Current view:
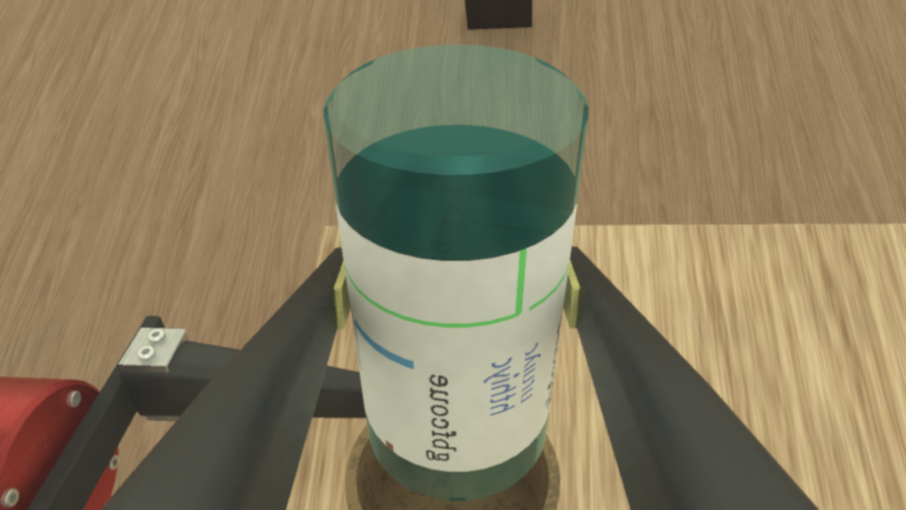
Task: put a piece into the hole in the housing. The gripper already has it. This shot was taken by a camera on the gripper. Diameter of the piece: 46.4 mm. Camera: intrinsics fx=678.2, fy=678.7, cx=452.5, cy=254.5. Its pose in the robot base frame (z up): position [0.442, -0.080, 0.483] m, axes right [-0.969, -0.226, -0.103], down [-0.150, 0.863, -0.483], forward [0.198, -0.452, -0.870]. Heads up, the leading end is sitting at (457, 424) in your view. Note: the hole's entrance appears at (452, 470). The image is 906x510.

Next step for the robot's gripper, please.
It's lined up and straight, so slide it straight in.

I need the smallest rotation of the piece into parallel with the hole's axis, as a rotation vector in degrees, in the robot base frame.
[0, 0, 0]

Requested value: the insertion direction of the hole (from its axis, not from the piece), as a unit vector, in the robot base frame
[0.00, 0.38, -0.93]

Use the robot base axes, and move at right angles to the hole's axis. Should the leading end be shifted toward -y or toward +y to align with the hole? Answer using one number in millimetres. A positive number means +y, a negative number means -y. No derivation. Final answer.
1.7

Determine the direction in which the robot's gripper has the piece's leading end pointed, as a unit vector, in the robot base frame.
[0.00, 0.38, -0.93]

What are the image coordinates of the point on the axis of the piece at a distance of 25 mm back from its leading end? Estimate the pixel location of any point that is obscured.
(457, 360)

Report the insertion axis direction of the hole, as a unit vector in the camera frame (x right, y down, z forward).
[0.01, 0.77, 0.64]

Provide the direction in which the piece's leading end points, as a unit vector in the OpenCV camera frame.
[0.01, 0.77, 0.64]

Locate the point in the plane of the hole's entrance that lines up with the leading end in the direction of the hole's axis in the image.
(457, 465)

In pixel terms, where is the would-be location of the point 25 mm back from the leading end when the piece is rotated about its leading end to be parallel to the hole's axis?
(456, 360)

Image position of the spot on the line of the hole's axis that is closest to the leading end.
(451, 429)
